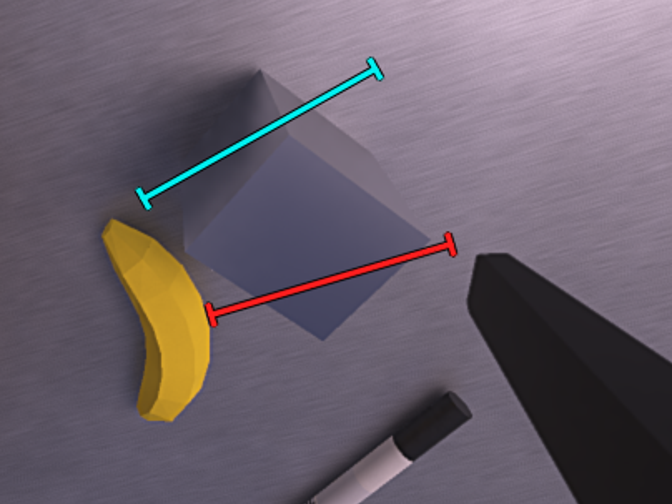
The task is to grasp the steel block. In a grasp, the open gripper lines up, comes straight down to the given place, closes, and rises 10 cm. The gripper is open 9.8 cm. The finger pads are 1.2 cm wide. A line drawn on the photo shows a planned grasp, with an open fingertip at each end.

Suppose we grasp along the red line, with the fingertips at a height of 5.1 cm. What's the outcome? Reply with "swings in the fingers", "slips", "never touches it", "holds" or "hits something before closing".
slips
